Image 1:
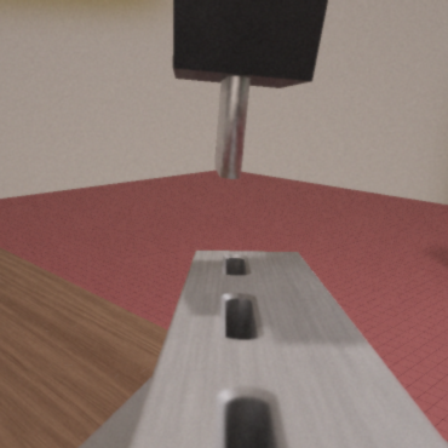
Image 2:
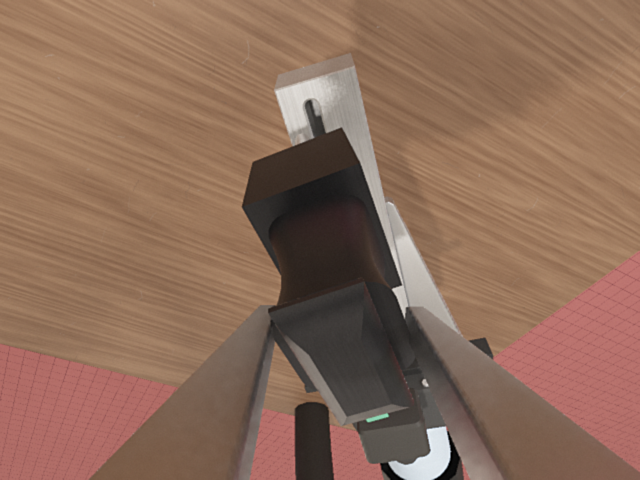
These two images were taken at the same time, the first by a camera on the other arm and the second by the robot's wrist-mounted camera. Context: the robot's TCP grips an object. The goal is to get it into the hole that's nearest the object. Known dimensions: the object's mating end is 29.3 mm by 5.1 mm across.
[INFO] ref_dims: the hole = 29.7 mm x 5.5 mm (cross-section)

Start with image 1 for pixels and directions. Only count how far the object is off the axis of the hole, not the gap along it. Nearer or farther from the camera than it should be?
nearer
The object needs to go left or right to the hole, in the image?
Right
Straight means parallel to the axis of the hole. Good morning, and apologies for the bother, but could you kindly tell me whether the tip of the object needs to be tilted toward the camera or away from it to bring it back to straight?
Toward
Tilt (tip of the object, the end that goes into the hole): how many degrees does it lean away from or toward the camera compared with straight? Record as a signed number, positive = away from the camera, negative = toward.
4.7°
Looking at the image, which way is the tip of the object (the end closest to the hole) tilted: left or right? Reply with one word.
left
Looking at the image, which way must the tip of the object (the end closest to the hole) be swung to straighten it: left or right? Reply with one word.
right
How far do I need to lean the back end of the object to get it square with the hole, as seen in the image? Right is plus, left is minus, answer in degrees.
-4.1°
